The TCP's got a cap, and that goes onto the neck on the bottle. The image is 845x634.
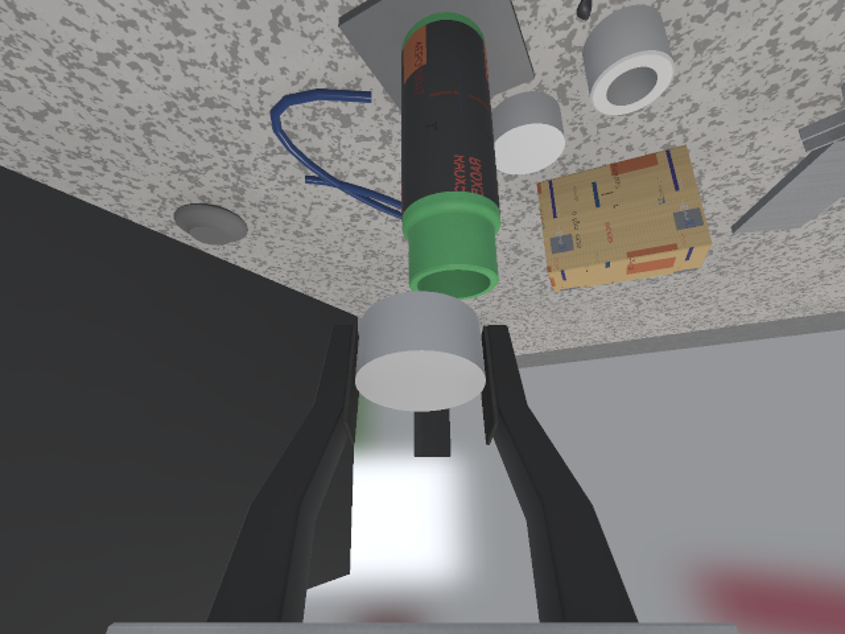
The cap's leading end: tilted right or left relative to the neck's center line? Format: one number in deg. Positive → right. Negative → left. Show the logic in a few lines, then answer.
Leading end at [419, 328]
10 mm back along its center line: [420, 357]
If it were straight, that would be at [420, 361]
The difference has a component of 0.2 px right
At about 3.42 px/mm, that's 0.2 / 3.42 = 0.1 mm
Its back end leans asin(0.1 / 10) = 1° that way, so its leading end points left
=> -1
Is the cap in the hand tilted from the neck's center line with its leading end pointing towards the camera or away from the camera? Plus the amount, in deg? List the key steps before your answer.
If it were straight, the cap would be seen about 73° from end-on
It's seen about 55° from end-on
Its back end leans 73 - 55 = 18° towards the camera, so its leading end points away from the camera
=> Away, 18°
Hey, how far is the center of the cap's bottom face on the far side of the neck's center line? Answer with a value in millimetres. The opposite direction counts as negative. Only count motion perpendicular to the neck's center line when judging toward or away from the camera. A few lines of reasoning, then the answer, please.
Leading end at [419, 328], neck at [453, 285]
Gap along the axis ≈ 17.3 mm
Pushed straight on, it lands at [419, 276]
Its miss has a component of 10.2 px towards the camera
Scale that way ≈ 1.23 px/mm
Offset = 10.2 / 1.23 = 8.3 mm
=> -8.3
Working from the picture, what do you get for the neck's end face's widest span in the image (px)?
86 px
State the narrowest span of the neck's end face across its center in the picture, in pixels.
34 px
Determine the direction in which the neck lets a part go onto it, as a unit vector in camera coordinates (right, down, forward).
[-0.01, -0.95, 0.31]
